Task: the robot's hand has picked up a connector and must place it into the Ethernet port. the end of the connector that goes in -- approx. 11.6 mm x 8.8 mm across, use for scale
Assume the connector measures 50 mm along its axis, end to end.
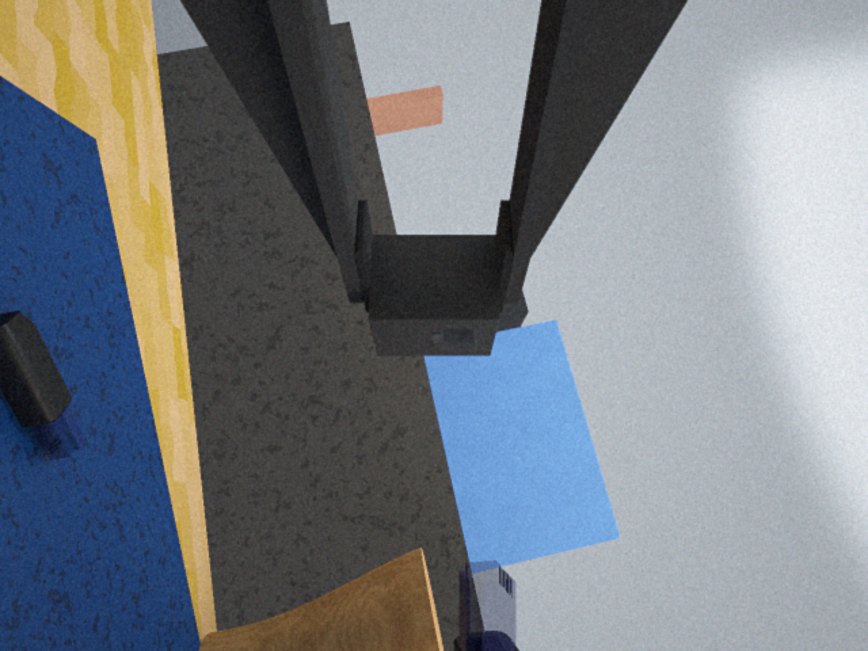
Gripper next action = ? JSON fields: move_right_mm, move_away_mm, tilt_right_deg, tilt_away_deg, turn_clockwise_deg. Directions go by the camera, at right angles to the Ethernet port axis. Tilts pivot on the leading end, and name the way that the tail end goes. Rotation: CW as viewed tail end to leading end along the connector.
{"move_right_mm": -4.8, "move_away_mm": -0.7, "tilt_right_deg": 1, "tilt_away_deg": -21, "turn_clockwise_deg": -12}
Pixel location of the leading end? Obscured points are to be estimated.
[489, 571]
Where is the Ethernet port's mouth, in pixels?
[460, 339]
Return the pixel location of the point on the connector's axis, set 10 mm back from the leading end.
[489, 623]
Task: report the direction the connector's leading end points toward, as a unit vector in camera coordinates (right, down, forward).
[0.00, -1.00, 0.05]
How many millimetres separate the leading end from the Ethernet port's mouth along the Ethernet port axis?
48.7 mm
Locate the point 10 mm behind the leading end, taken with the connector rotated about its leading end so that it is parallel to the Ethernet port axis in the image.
[491, 628]
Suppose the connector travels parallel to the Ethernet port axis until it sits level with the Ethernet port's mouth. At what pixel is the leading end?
[481, 339]
